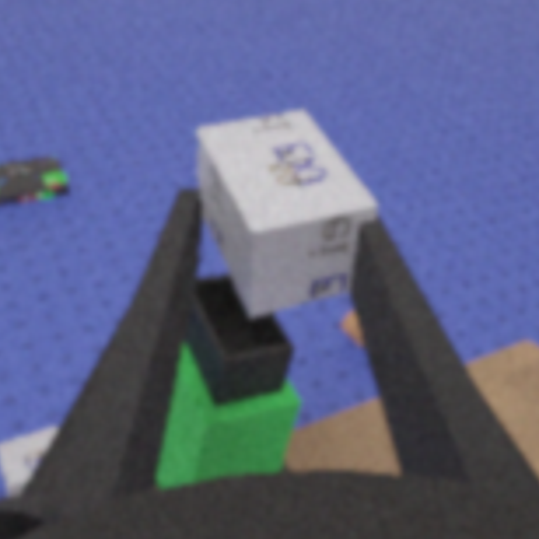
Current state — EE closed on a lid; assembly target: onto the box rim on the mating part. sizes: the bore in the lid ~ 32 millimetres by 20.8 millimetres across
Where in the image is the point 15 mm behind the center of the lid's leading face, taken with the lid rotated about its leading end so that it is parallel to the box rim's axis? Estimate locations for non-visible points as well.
(289, 192)
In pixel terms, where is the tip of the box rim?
(237, 312)
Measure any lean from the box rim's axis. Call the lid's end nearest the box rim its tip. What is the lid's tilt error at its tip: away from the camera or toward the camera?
The tip is off by 5° away from the camera.
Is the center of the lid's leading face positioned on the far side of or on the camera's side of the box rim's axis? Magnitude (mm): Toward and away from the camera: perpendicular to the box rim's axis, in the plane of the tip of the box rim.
10.5 mm to the camera's side
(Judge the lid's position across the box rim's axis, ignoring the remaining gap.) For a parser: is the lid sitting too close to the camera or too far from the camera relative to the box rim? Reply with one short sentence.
It is too close to the camera.
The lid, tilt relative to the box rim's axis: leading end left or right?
right
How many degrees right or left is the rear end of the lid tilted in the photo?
8° left.
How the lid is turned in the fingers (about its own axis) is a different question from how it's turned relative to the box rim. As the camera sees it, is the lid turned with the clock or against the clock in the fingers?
against
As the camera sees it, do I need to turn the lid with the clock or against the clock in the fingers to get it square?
with
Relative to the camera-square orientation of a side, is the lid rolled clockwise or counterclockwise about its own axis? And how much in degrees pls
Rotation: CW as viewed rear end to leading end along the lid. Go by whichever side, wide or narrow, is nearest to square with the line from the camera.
23 deg counterclockwise
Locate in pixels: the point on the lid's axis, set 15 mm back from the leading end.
(279, 194)
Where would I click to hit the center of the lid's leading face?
(276, 248)
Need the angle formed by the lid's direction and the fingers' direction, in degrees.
69
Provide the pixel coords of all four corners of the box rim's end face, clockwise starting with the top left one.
(182, 279), (249, 269), (296, 347), (223, 361)
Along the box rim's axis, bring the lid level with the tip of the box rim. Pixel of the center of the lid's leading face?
(253, 345)
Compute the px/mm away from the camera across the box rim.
2.6
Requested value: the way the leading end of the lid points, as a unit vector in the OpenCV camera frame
[-0.02, 0.76, 0.65]
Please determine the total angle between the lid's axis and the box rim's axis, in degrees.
9
